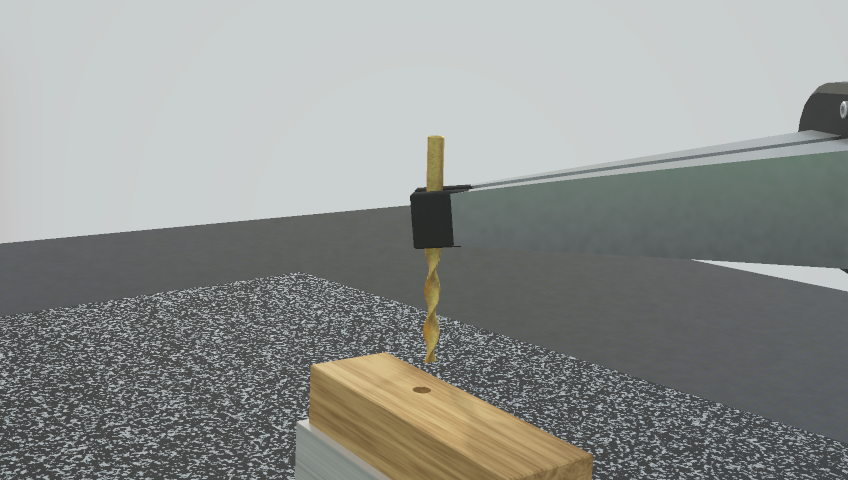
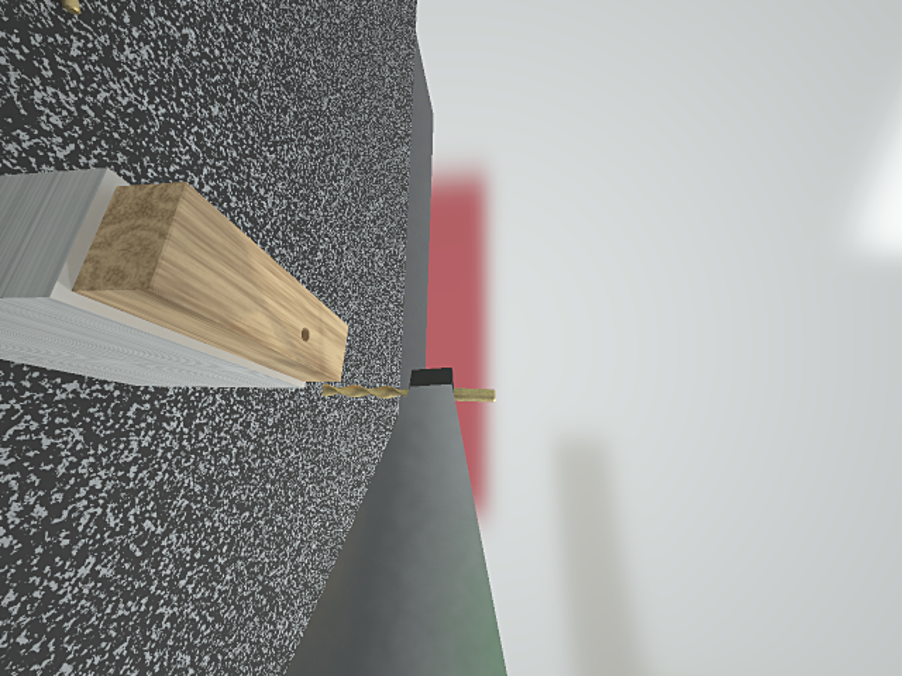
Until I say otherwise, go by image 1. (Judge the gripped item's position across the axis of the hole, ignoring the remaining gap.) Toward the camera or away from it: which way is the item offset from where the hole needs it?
Away

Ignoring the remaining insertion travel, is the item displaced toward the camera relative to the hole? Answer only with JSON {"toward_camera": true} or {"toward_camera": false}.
{"toward_camera": false}

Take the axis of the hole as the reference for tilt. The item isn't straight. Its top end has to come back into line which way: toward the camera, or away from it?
toward

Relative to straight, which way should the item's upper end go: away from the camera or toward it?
Its upper end should go toward the camera.

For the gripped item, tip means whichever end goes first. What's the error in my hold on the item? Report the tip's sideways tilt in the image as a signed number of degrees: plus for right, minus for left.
2°

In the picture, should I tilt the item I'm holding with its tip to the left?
Yes

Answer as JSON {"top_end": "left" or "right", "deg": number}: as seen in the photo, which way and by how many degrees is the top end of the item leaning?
{"top_end": "left", "deg": 2}

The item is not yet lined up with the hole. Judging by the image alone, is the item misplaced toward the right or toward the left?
Toward the right

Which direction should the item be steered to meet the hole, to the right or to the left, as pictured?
It should be steered to the left.

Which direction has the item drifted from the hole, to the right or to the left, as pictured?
It has drifted to the right.
